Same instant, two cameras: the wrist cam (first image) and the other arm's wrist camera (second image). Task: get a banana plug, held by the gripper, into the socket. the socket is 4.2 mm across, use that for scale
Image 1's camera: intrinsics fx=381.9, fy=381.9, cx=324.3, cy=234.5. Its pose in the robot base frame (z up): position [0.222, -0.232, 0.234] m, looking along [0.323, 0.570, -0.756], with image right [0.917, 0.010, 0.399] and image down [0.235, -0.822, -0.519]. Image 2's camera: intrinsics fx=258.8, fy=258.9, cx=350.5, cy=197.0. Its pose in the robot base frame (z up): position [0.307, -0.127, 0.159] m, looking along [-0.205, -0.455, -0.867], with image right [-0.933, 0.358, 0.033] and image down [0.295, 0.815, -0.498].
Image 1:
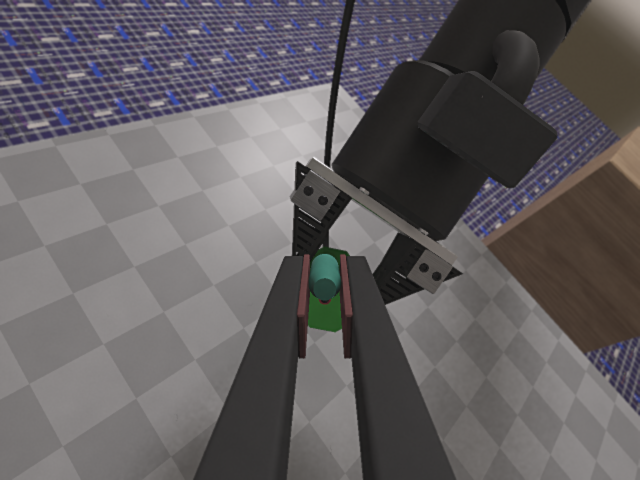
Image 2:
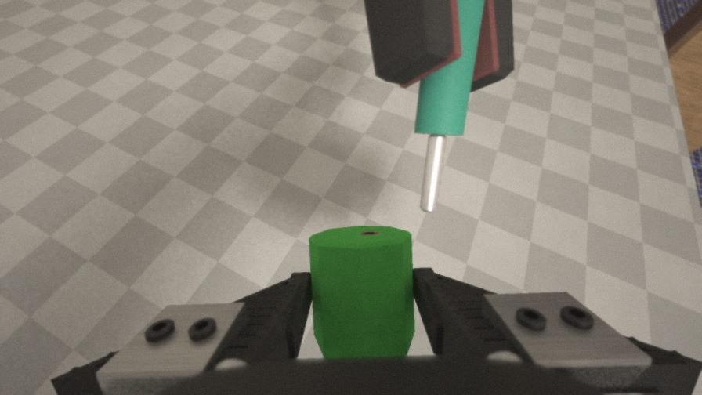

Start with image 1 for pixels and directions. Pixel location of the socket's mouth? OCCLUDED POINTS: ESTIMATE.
(324, 299)
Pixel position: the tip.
(324, 259)
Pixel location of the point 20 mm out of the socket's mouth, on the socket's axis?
(324, 322)
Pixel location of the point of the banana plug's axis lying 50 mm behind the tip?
(324, 288)
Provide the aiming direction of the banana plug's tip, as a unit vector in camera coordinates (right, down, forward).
[0.00, -0.12, 0.99]
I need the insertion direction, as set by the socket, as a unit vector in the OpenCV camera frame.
[0.02, -0.33, 0.94]
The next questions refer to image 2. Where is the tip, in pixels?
(427, 210)
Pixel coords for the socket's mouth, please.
(369, 233)
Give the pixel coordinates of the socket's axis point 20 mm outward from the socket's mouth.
(366, 171)
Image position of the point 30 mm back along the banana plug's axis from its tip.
(445, 77)
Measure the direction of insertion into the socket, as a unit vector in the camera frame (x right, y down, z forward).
[0.05, 1.00, 0.04]
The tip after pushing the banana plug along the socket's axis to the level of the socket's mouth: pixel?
(428, 246)
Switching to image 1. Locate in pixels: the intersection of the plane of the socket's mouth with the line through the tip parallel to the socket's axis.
(325, 251)
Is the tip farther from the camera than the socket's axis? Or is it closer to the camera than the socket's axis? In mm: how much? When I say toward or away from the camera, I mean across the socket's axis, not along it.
closer, 24 mm
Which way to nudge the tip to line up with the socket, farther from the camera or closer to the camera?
farther
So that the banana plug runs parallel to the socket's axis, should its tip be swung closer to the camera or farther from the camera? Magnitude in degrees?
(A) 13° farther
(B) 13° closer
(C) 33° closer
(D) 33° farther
B
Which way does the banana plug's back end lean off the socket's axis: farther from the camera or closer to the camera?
closer
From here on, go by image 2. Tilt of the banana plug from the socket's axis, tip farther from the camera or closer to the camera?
farther
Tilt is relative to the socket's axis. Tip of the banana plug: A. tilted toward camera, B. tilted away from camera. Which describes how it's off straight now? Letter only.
B
